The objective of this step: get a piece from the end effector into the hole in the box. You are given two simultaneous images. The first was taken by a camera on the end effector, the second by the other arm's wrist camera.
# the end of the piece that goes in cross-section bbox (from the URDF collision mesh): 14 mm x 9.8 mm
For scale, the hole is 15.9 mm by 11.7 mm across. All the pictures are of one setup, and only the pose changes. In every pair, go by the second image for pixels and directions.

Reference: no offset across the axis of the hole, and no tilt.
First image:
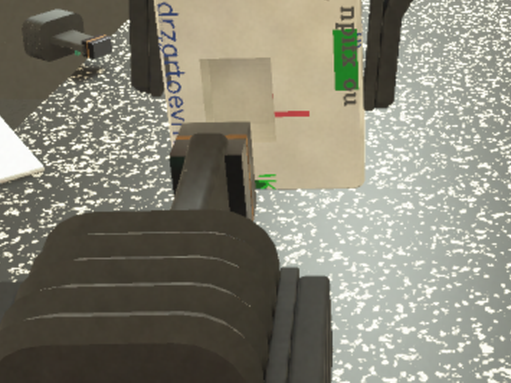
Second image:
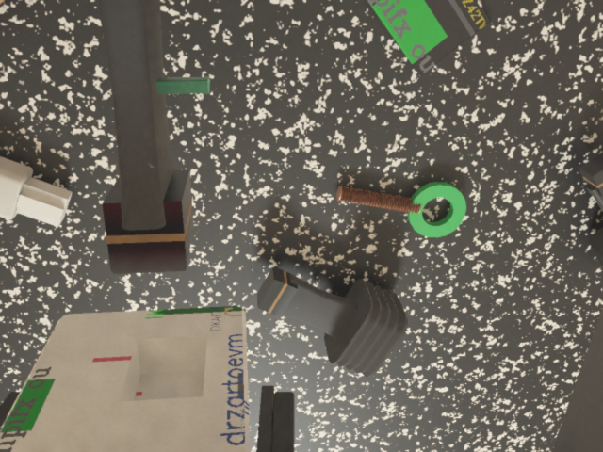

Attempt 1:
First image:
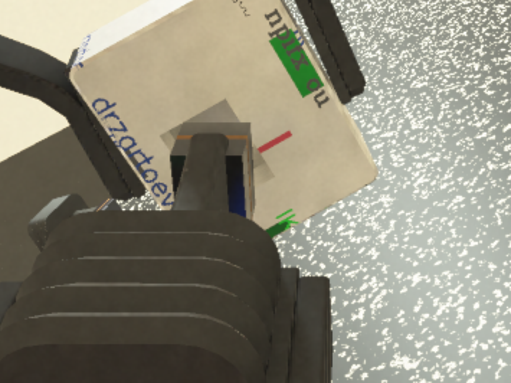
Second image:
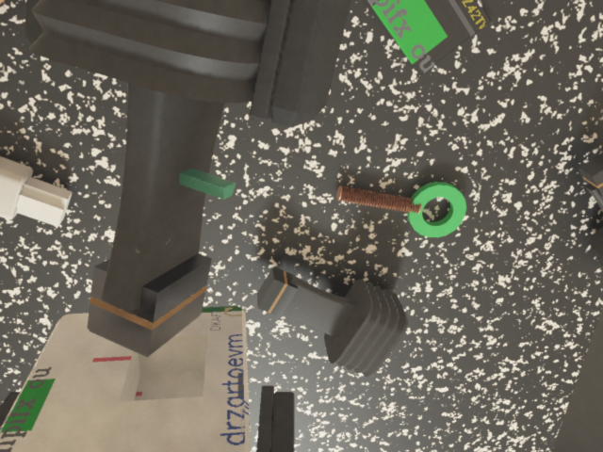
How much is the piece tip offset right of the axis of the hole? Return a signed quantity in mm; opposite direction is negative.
-2
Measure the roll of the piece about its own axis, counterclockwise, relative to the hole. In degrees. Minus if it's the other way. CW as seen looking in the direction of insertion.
-27.0
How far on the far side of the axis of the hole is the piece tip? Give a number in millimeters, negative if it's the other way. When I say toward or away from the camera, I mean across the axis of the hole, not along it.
-3
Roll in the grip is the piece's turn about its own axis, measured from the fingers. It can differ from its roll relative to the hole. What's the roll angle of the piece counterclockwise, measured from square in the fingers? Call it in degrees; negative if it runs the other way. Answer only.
-1.3
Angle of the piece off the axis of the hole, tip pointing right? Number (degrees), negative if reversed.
-12.3
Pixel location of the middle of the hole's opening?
(167, 365)
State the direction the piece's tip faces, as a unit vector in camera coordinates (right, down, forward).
[-0.21, 0.92, 0.34]
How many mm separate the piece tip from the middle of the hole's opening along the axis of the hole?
9 mm

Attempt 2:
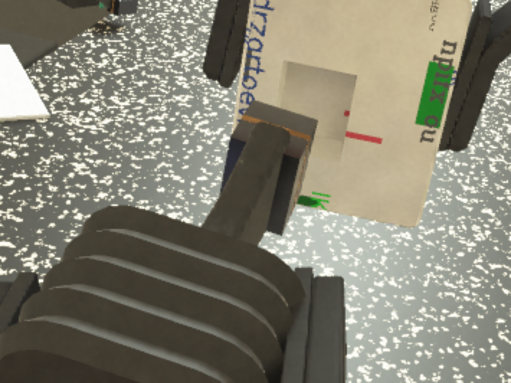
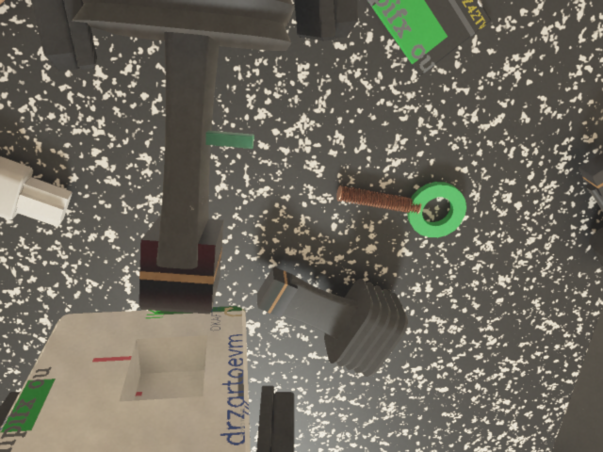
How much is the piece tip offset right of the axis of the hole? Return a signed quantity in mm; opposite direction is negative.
+3
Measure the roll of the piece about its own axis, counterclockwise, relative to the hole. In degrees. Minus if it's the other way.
-3.5
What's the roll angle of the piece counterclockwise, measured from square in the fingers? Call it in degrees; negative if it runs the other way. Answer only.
-14.2
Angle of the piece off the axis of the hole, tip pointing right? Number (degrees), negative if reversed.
-6.8
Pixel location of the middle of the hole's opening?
(167, 365)
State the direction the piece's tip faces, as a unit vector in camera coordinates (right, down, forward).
[-0.09, 0.97, 0.23]
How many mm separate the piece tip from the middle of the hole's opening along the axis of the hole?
12 mm

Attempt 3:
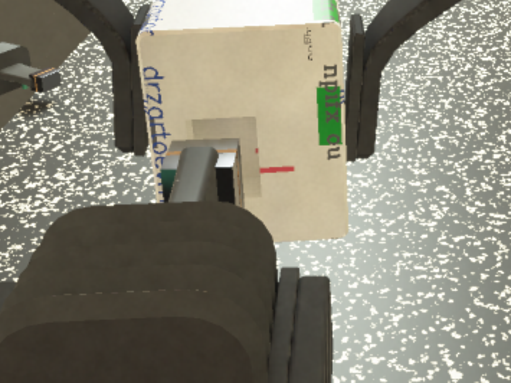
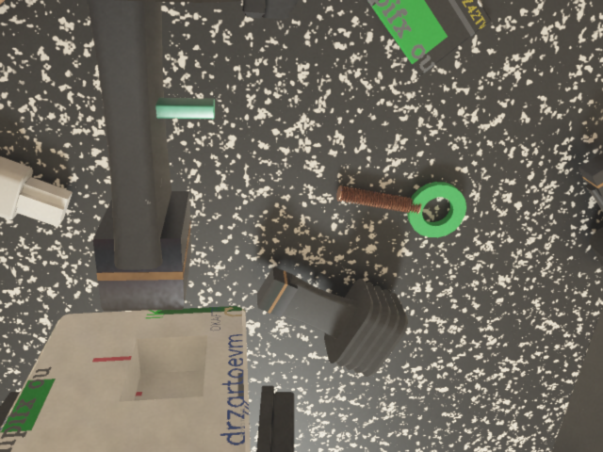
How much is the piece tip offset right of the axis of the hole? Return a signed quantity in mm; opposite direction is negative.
-1
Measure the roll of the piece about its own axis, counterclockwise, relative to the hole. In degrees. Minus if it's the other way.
0.0
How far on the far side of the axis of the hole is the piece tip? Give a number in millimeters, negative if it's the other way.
-7
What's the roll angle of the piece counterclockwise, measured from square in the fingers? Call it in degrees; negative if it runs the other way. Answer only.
+0.3
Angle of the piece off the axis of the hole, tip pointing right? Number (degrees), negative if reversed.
-1.2
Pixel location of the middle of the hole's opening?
(167, 365)
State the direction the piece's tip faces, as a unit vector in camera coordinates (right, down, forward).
[-0.04, 0.90, 0.43]
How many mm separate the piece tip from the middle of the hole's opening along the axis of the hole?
18 mm

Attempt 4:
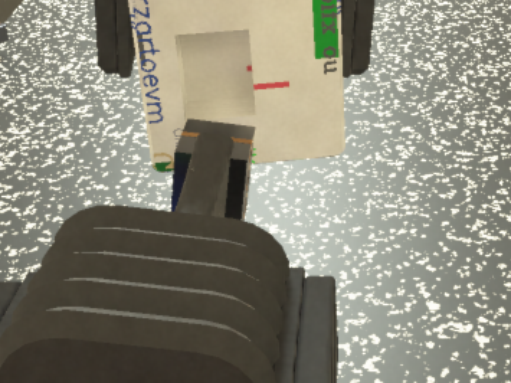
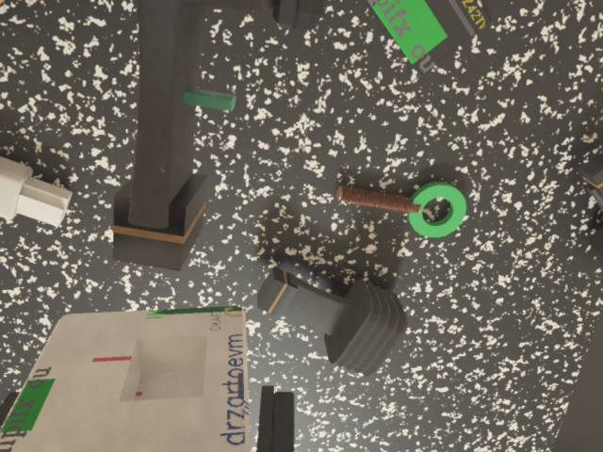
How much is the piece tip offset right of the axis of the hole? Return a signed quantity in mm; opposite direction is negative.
+1
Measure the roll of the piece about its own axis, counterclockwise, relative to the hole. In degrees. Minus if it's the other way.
-9.3
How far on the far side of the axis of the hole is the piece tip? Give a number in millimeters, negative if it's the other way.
+5
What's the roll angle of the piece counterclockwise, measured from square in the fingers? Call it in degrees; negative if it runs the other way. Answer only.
-9.3
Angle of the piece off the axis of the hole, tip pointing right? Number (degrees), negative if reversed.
-7.8
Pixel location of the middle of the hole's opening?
(167, 365)
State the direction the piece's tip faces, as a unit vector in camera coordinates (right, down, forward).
[-0.15, 0.91, 0.38]
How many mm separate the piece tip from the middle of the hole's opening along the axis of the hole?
18 mm

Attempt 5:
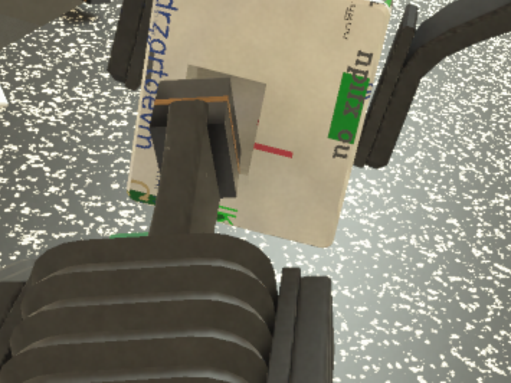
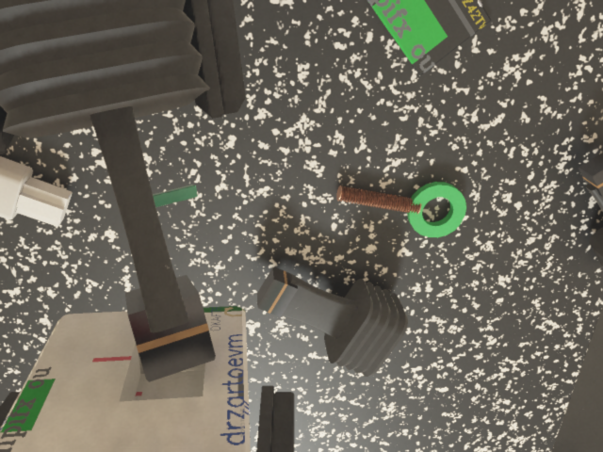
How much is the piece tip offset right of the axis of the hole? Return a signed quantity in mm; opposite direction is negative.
+2
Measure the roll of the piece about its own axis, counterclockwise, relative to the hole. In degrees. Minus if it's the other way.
+13.9
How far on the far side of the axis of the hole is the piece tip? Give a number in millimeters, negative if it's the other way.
-3
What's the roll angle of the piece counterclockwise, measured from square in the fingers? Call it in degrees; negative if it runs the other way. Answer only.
+0.4
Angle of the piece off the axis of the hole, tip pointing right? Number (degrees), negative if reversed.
+9.5
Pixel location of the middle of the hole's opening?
(167, 365)
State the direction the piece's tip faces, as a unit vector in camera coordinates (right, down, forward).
[0.22, 0.96, 0.17]
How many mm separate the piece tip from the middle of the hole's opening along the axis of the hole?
3 mm
